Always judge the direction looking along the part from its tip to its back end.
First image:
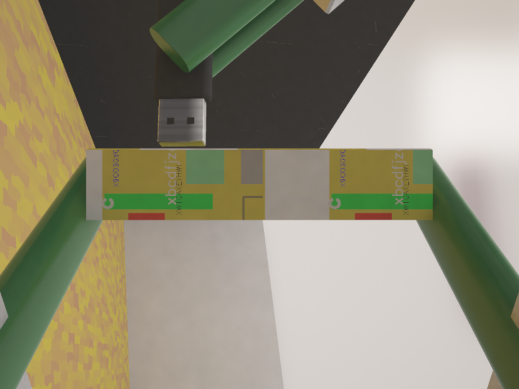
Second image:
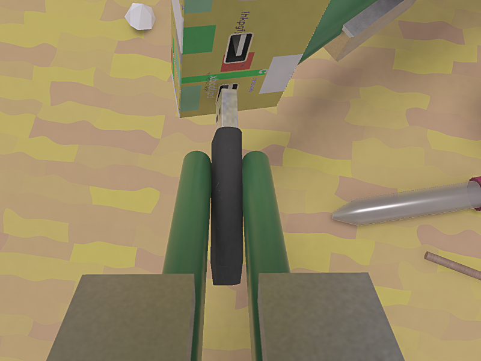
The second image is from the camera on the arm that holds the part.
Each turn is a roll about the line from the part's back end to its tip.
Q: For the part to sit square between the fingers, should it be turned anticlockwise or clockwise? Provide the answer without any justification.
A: clockwise
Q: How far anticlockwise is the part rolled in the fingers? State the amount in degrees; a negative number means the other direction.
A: 9
